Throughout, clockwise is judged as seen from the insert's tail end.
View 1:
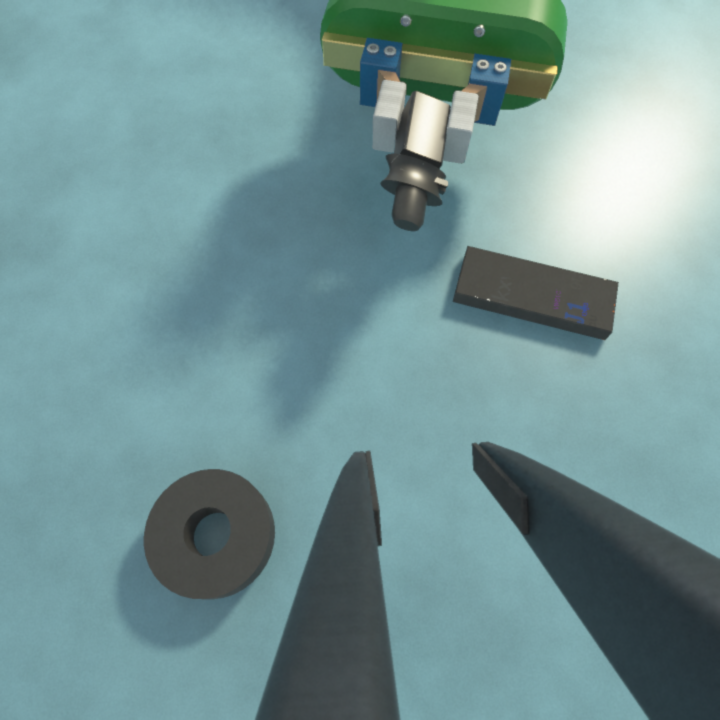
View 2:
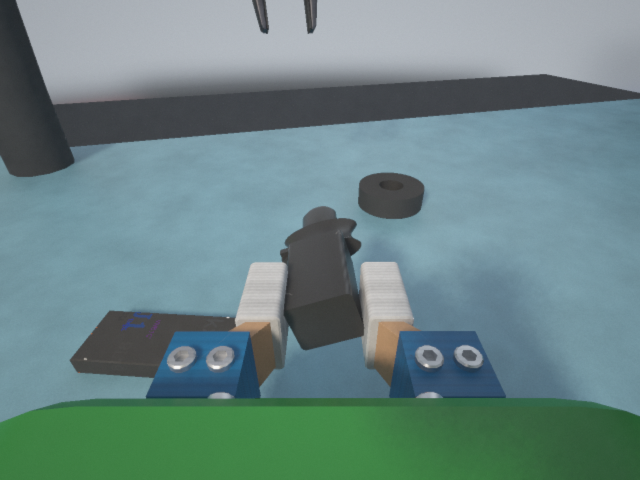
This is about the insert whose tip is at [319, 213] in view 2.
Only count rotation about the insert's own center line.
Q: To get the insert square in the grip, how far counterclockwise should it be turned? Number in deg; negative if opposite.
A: -18

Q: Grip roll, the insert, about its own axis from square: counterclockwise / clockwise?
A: Counterclockwise
